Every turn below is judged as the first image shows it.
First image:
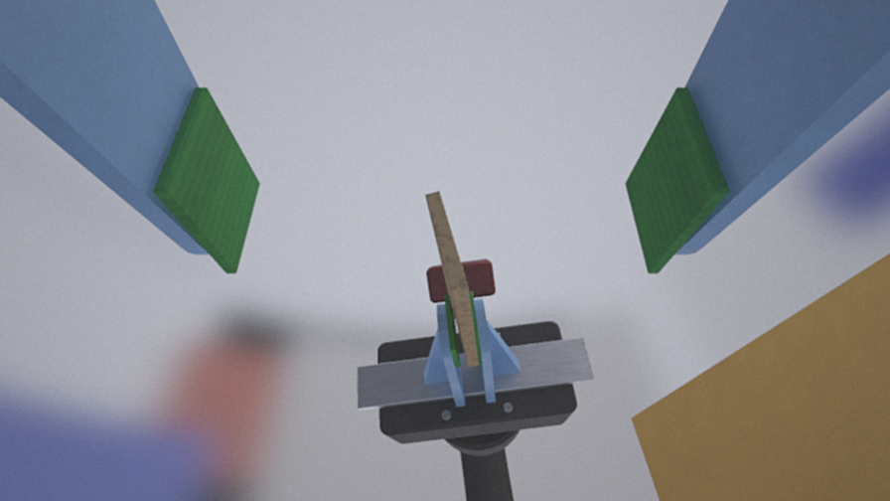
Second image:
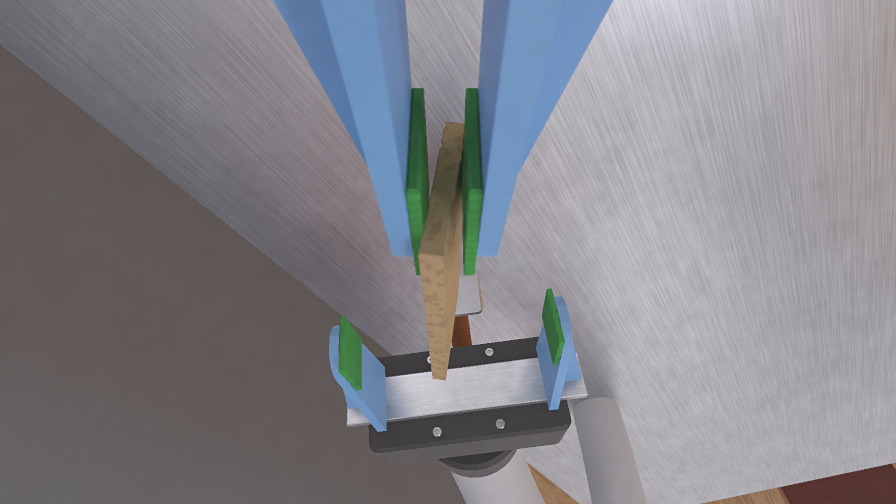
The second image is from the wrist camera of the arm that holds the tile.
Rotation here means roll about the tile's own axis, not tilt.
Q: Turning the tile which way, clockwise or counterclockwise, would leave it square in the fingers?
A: Clockwise
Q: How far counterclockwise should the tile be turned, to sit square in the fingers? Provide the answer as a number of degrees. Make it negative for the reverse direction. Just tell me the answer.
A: -8
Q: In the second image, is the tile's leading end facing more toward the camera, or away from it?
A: Away
